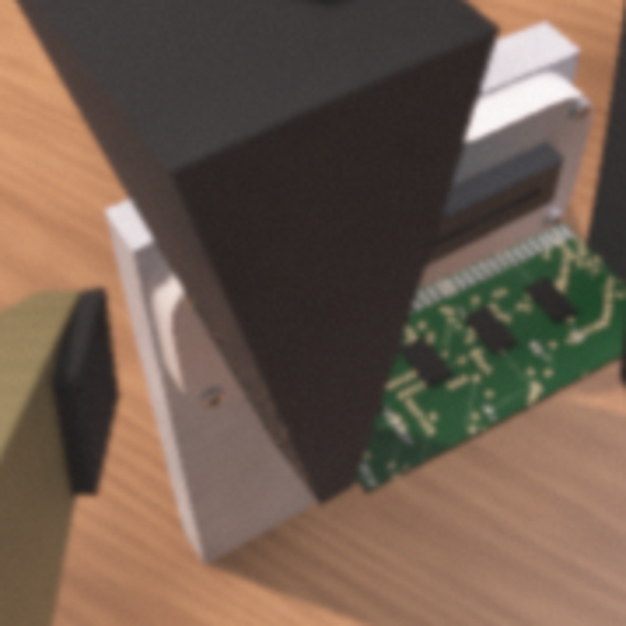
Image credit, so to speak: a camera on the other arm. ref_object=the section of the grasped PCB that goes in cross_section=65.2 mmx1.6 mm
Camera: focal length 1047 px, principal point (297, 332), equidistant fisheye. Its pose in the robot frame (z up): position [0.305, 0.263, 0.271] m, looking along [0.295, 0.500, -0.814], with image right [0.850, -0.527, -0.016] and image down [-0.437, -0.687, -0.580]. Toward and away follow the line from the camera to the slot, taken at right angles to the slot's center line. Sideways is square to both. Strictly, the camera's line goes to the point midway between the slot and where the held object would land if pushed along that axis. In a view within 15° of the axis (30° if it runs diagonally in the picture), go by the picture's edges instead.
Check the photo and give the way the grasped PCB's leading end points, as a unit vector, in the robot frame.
[0.05, 1.00, -0.03]
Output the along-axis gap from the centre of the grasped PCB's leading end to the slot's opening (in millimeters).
8.4 mm
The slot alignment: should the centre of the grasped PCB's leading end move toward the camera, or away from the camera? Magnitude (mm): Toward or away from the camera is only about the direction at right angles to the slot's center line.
Away, 1.6 mm
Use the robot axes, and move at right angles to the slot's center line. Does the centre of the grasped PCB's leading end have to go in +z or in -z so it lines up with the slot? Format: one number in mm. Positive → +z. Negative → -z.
-0.7
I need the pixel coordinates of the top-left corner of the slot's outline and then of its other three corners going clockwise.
(267, 325), (537, 189), (536, 195), (267, 331)
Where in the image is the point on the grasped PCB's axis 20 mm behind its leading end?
(490, 362)
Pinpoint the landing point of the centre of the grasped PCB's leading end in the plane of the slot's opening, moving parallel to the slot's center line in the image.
(402, 257)
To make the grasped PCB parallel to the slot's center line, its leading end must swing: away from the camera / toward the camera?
Toward
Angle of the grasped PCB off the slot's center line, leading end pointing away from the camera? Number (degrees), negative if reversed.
3.0
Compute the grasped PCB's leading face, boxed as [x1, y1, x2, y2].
[280, 224, 559, 358]
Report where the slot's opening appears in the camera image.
(411, 256)
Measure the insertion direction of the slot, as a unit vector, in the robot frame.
[0.00, 1.00, 0.00]
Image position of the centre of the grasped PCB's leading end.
(428, 287)
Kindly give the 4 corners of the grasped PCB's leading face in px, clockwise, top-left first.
(280, 352), (559, 224), (558, 229), (280, 358)
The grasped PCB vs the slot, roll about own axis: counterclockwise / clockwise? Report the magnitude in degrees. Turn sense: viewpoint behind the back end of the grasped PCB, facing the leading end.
Clockwise, 0.6 degrees
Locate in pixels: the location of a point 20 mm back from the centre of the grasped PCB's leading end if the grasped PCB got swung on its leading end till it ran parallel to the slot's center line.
(494, 362)
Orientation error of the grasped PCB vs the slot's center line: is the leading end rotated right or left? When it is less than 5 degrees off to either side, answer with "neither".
neither
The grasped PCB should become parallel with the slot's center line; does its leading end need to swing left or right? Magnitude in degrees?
Left, 1.4 degrees
